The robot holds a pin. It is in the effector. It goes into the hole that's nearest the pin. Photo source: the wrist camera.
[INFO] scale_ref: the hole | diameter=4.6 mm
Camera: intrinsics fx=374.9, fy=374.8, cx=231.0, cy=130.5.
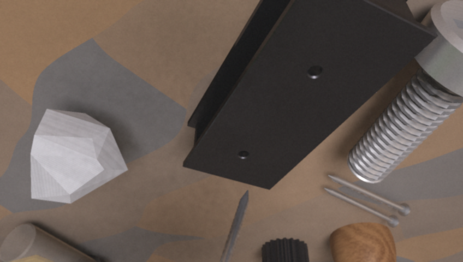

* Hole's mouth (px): (243, 154)
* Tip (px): (247, 190)
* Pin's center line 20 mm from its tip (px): (234, 231)
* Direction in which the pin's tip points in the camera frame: [0.27, -0.64, 0.71]
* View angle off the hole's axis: 54°
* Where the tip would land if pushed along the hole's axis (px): (247, 160)
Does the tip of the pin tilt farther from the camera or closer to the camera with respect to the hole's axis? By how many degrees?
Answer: 9° farther
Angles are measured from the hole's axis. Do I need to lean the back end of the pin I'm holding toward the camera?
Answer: No.
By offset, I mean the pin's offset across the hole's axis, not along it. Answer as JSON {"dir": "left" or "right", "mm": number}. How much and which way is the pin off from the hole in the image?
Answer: {"dir": "right", "mm": 1.5}
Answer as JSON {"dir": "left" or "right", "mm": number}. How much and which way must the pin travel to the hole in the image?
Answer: {"dir": "left", "mm": 1.5}
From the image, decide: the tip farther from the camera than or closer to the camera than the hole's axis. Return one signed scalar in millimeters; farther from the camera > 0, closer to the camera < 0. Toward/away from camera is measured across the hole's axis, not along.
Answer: 4.3
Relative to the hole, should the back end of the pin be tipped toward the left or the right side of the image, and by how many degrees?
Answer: Toward the right side, 15 degrees
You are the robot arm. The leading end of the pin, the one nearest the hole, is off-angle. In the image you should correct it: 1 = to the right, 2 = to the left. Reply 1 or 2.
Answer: 2
